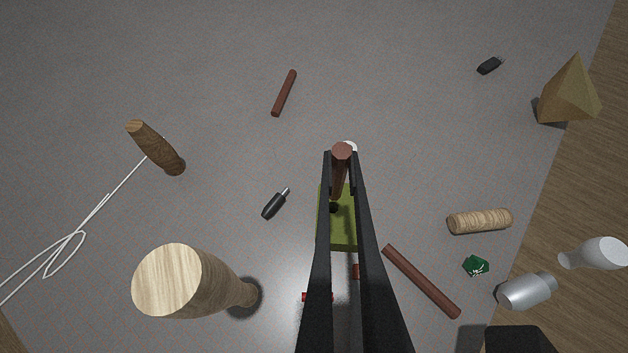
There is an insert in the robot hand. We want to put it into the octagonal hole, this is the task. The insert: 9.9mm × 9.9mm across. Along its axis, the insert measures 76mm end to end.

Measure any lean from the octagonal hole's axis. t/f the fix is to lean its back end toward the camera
false
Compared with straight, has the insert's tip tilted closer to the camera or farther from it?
Farther from the camera.
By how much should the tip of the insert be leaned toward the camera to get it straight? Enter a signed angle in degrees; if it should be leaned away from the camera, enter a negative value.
6°
